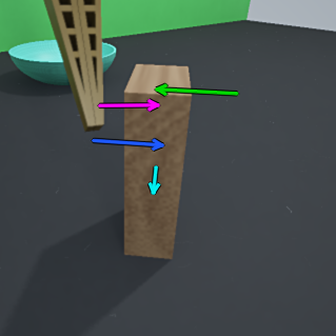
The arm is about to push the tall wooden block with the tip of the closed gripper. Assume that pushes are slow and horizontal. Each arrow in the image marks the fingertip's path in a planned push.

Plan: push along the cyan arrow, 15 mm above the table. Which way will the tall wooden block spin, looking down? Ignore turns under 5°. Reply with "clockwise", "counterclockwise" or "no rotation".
no rotation
